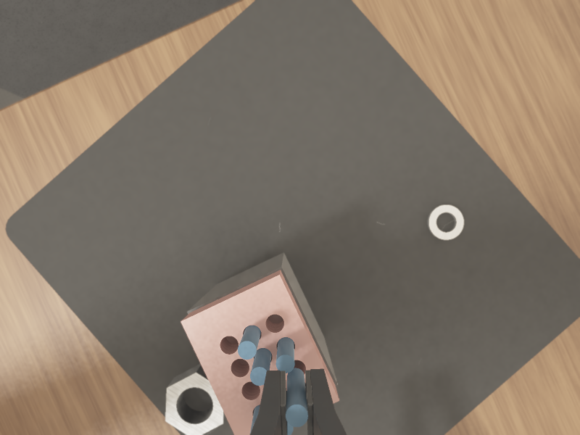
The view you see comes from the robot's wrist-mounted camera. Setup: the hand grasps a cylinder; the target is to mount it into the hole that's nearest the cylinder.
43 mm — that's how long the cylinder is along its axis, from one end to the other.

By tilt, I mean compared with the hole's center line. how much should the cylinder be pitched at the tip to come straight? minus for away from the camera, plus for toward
+2.7°
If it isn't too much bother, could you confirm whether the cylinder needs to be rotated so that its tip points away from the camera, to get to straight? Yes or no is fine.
No
